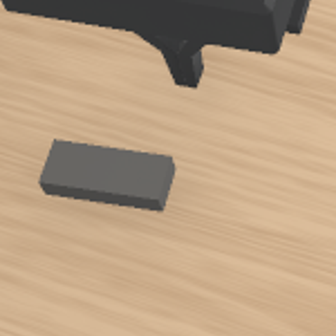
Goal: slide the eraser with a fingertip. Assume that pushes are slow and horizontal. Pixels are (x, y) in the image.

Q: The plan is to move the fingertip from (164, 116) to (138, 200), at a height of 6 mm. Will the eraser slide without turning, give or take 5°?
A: No
